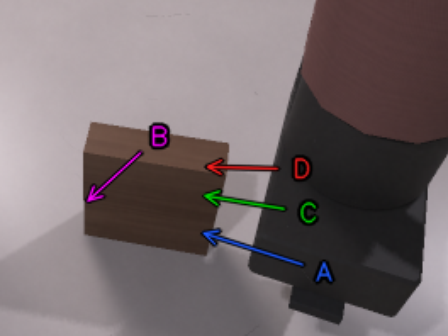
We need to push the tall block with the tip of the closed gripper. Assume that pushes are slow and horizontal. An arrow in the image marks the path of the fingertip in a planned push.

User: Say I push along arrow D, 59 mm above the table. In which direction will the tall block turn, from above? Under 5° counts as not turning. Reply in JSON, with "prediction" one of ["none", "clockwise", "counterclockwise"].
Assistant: {"prediction": "none"}
